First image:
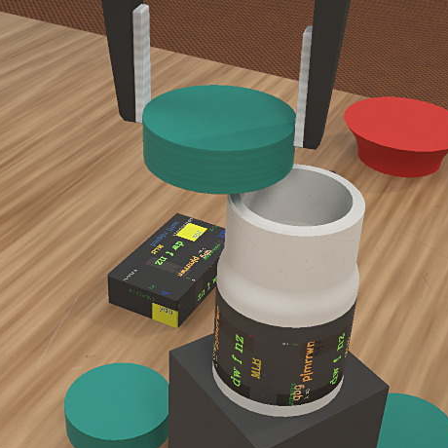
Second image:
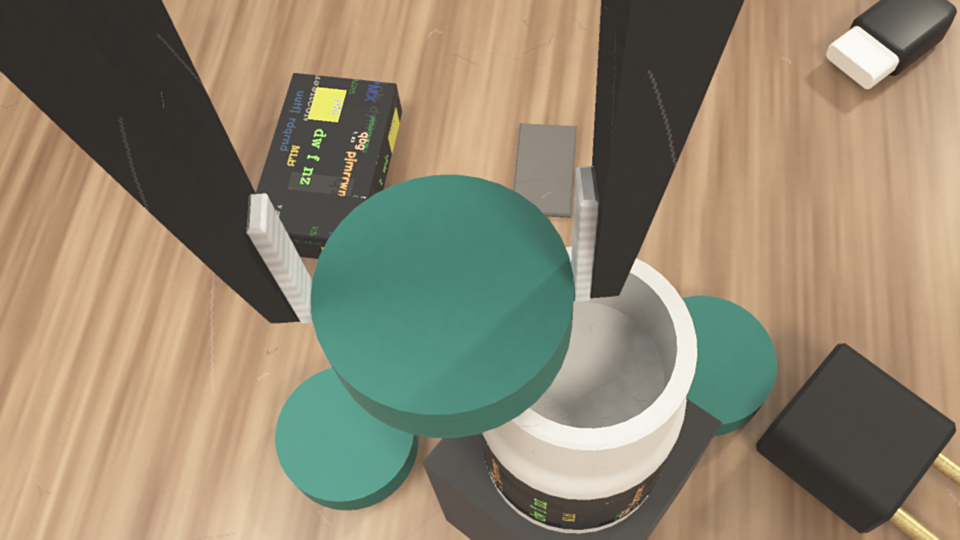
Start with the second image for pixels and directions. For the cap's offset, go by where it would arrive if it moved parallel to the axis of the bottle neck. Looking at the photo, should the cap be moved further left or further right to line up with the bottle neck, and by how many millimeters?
Further right, 21.1 mm
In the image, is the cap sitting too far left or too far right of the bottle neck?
Left
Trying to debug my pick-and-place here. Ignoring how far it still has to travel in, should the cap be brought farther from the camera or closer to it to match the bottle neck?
Closer
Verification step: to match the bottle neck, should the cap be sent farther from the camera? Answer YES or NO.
NO
